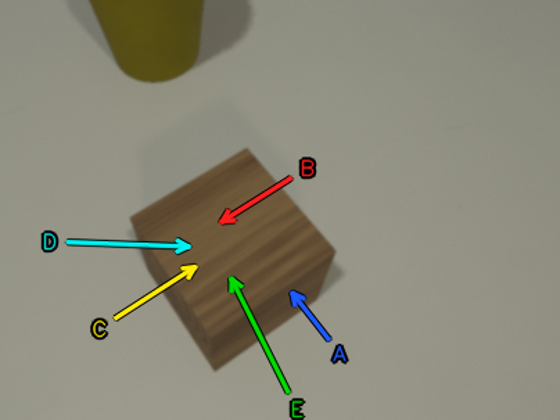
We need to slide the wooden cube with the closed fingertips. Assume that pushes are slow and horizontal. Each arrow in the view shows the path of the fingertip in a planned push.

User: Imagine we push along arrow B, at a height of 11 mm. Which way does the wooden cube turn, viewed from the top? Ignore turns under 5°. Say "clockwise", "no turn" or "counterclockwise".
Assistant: counterclockwise
